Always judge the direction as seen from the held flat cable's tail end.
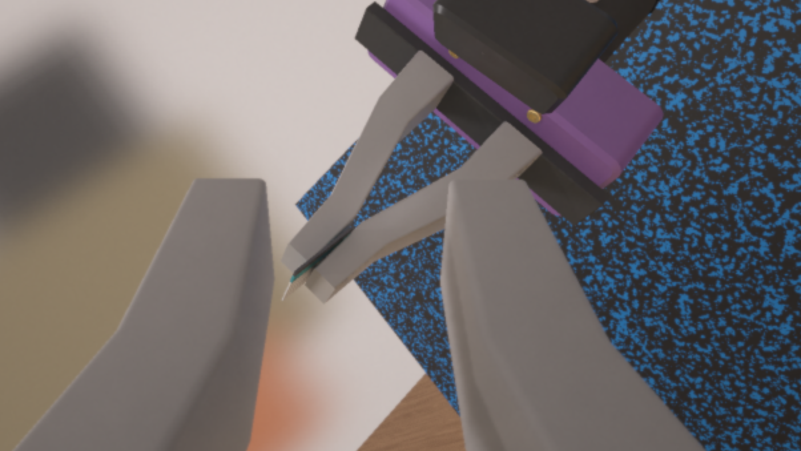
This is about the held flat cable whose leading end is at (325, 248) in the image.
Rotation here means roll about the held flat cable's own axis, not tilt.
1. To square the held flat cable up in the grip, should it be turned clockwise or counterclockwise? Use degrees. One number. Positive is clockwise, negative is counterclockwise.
6.0
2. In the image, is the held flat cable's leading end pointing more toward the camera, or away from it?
Toward
